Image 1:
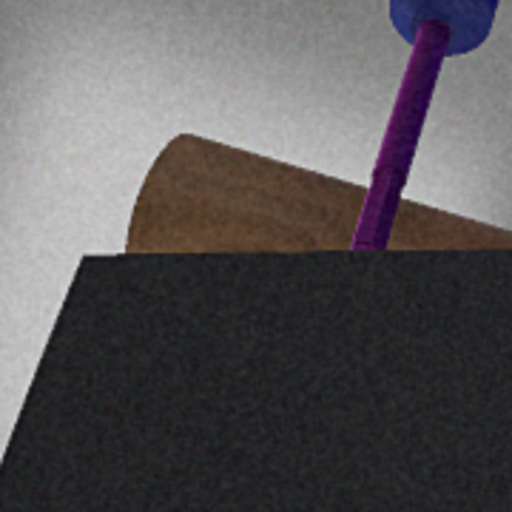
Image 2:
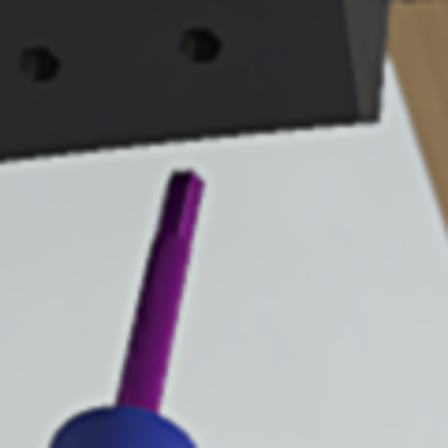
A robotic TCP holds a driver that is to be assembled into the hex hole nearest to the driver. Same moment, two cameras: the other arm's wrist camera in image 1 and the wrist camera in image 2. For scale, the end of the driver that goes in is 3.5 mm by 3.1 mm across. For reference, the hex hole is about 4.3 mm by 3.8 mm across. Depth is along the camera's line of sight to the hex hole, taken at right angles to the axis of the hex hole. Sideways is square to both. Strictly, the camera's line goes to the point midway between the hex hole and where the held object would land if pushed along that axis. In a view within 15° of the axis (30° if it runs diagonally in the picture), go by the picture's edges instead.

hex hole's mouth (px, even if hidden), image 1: (319, 384)
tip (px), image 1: (366, 254)
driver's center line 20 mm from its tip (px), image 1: (409, 112)
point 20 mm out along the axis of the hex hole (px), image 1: (365, 215)
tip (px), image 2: (185, 182)
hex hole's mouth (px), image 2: (199, 45)
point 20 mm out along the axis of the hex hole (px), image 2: (173, 166)
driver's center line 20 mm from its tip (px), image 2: (153, 327)
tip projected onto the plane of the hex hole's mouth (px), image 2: (207, 73)
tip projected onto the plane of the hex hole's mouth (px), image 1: (326, 407)

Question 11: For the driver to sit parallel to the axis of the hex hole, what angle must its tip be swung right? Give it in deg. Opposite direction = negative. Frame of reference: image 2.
-1

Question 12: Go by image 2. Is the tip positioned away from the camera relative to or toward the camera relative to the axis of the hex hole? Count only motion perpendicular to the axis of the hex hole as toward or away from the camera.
away
